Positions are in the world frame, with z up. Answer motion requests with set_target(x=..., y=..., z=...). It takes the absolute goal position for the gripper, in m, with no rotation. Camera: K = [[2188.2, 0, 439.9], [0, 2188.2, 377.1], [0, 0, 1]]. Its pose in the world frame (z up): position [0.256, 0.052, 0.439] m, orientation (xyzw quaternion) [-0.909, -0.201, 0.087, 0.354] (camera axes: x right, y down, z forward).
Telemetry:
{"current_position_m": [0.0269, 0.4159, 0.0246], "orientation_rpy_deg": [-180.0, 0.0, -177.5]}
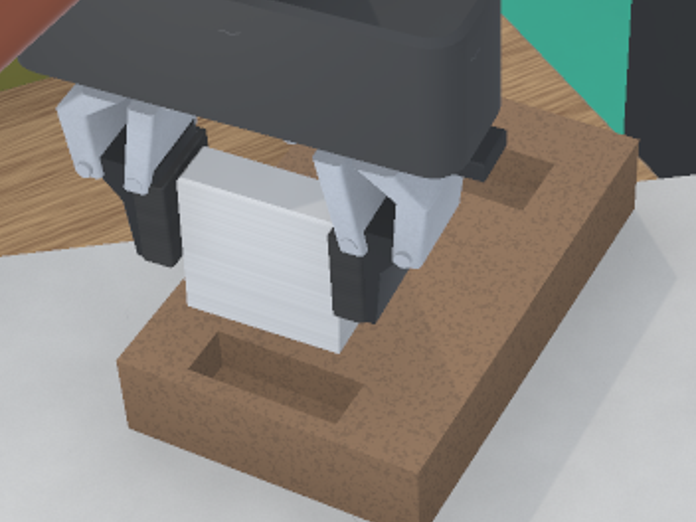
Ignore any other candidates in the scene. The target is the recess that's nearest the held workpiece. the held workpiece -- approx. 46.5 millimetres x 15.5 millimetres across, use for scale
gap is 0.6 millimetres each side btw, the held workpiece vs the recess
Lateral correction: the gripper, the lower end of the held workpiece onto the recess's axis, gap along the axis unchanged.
set_target(x=0.0295, y=0.4088, z=0.0246)
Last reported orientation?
[-180.0, 0.0, -177.5]
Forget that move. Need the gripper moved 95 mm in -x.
set_target(x=-0.0681, y=0.4159, z=0.0246)
